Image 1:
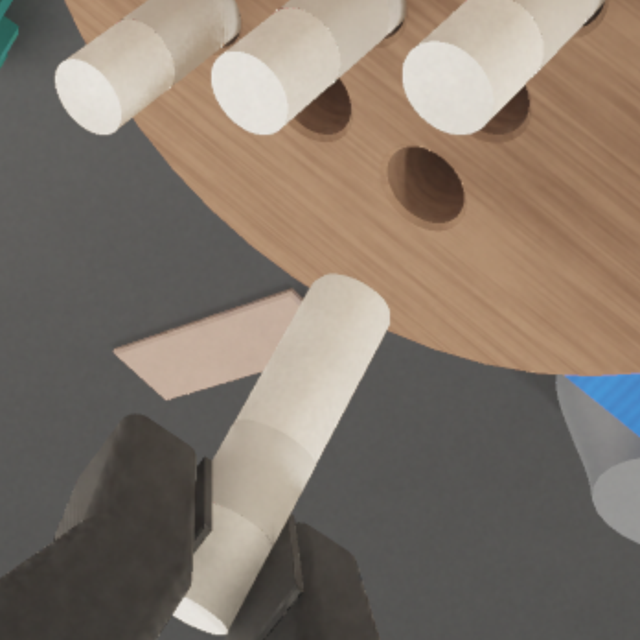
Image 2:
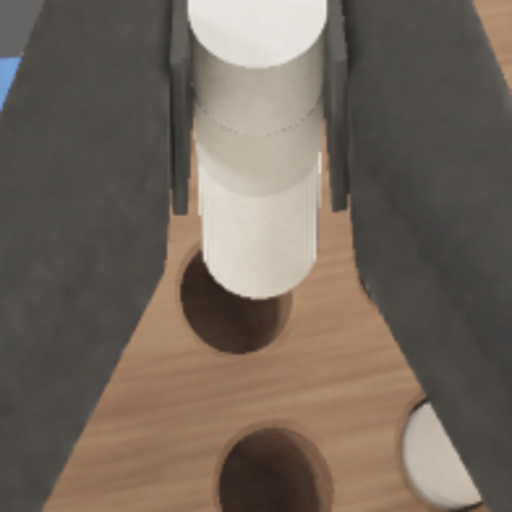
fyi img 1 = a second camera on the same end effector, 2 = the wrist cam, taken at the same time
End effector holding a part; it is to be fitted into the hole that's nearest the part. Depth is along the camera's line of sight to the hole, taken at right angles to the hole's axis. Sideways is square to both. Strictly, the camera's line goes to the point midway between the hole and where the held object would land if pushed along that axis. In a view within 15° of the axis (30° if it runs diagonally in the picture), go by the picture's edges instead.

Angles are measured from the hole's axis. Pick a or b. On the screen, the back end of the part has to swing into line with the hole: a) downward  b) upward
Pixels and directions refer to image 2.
a
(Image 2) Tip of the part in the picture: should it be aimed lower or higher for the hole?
higher
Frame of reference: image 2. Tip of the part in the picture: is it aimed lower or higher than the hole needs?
lower
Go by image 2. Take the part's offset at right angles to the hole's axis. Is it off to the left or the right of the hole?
left
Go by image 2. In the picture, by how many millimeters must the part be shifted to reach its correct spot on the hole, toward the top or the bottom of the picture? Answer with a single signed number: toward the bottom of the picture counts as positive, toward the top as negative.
-0.9 mm
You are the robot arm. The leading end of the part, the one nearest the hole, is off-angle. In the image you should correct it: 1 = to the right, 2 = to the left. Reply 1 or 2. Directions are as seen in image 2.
2
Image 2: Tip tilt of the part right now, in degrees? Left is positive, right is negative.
-15°
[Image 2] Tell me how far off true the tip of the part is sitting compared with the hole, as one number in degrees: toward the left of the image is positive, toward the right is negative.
-15°
